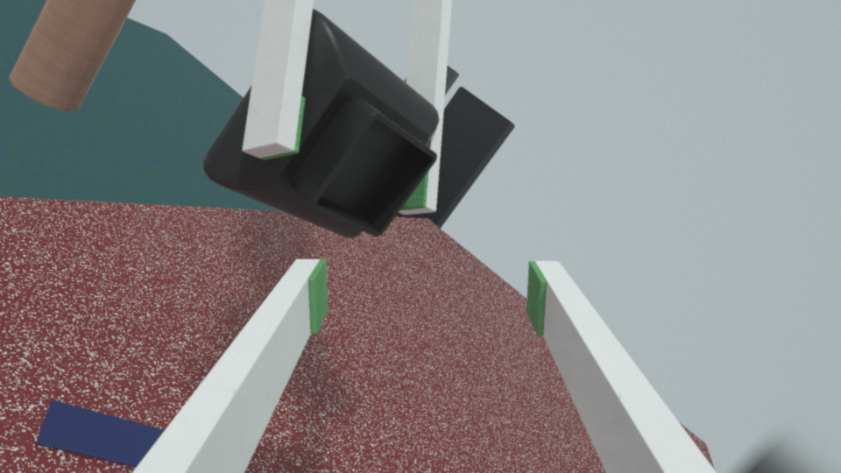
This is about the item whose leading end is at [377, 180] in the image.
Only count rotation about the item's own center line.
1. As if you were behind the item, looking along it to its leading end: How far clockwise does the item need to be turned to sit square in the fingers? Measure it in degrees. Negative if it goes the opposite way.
+4
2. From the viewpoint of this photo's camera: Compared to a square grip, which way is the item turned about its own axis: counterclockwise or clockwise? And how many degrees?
4 degrees clockwise
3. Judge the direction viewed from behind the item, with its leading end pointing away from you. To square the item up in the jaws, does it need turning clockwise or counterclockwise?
clockwise
